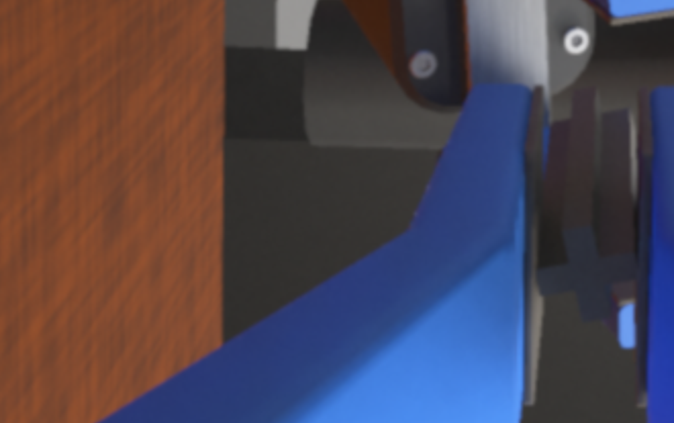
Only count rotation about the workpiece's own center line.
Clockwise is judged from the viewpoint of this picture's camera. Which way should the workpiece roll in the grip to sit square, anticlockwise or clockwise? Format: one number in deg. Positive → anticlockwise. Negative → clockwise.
-12

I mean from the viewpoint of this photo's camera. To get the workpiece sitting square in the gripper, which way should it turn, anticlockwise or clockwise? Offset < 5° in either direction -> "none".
clockwise

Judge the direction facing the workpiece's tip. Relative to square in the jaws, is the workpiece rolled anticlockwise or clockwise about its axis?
clockwise

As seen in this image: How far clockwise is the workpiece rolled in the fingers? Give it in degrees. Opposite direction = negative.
-12
